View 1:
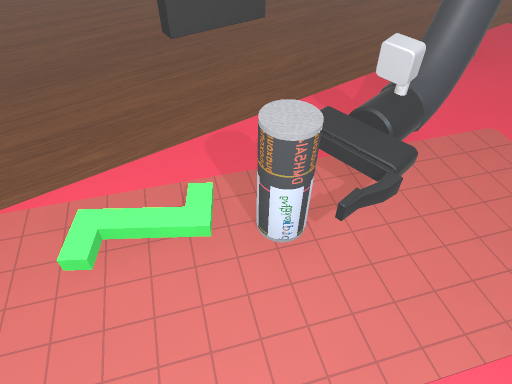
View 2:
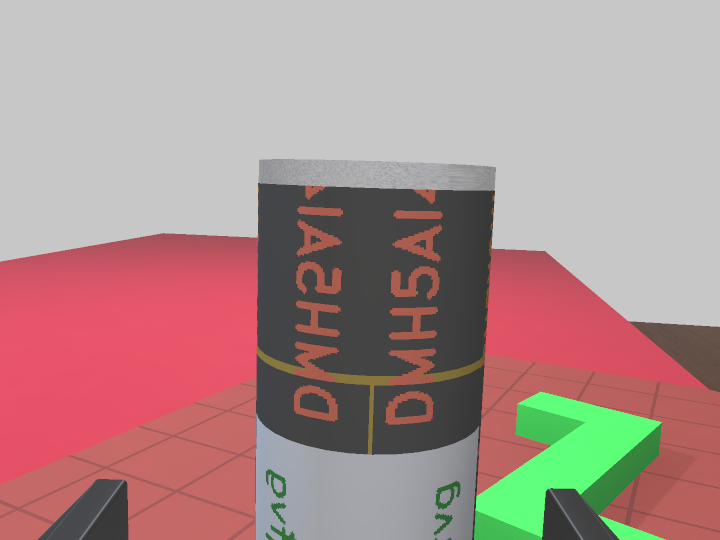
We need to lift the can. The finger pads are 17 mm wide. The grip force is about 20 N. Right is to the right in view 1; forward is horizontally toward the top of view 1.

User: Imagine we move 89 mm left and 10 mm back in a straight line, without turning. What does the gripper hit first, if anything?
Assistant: The can
